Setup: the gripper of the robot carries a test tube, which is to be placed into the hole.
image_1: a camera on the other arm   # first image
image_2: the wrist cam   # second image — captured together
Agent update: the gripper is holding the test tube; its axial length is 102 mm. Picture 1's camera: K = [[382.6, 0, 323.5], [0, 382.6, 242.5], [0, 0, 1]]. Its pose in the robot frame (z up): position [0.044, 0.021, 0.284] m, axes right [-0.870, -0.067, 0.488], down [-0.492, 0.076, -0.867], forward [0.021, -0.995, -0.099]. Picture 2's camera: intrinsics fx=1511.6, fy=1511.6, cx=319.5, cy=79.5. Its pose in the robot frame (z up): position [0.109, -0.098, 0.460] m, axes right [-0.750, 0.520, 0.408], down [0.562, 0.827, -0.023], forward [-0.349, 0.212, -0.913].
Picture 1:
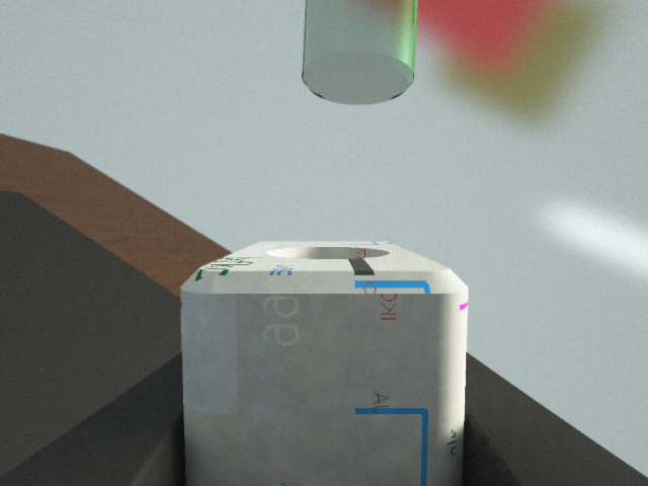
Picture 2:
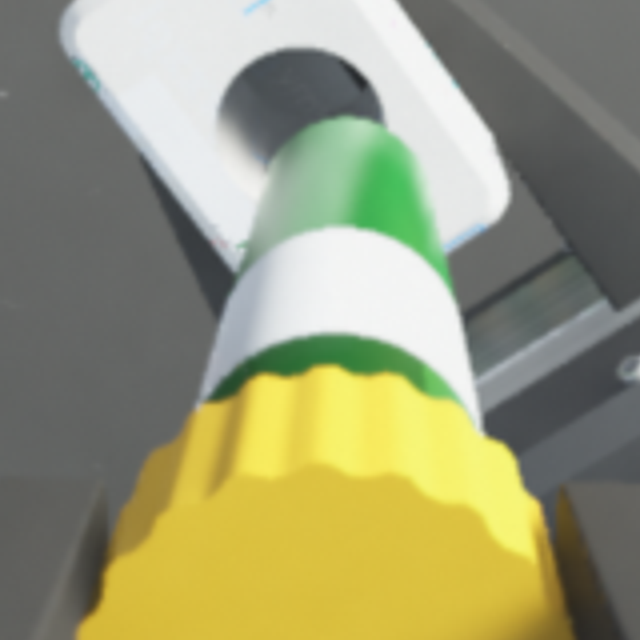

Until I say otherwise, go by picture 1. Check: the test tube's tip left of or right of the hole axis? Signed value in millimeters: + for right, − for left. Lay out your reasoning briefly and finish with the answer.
Tip at (357, 85), hole at (327, 252)
Gap along the axis ≈ 29.5 mm
Pushed straight in, it lands at (356, 253)
Its miss has a component of 28.1 px right
Scale that way ≈ 5.41 px/mm
Offset = 28.1 / 5.41 = 5.2 mm
=> 5.2
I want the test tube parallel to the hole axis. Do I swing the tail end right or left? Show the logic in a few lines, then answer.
Tip at (357, 85)
10 mm back along its center line: (359, 29)
If it were straight, that would be at (357, 26)
The difference has a component of 2.4 px right
At about 5.76 px/mm, that's 2.4 / 5.76 = 0.4 mm
Its tail end leans asin(0.4 / 10) = 2° that way, so its tip points left
=> Left
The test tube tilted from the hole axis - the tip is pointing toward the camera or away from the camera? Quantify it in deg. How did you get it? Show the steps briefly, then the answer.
Tip at (357, 85)
10 mm back along its center line: (359, 29)
If it were straight, that would be at (357, 26)
The difference has a component of 2.6 px away from the camera
At about 2.78 px/mm, that's 2.6 / 2.78 = 0.9 mm
Its tail end leans asin(0.9 / 10) = 5° that way, so its tip points toward the camera
=> Toward, 5°
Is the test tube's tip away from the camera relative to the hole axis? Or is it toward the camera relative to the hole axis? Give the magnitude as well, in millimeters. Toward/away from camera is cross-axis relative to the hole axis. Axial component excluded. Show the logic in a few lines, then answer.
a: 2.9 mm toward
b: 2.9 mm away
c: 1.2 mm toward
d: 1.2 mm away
Picture 1: tip at (357, 85), hole at (327, 252)
Picture 2: tip at (346, 201), hole at (300, 129)
Let g be the gap along the axis, d the offset away from picture 1's camera, and s the offset to the right in picture 1
s ≈ 5.2 mm
In picture 1 it looks 29.1 mm out along the axis: 1.0 g + 0.1 d = 29.1
In picture 2 it looks 7.7 mm out along the axis: 0.29 g - 0.76 d - 0.58 s = 7.7
Solving: g = 29.4 mm, d = -2.9 mm
=> a
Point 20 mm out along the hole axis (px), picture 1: (328, 144)
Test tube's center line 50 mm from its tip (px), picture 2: (340, 344)
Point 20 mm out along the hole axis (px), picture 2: (296, 177)
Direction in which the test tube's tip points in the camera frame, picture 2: [0.03, -0.15, 0.99]
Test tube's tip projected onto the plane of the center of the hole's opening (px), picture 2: (345, 127)
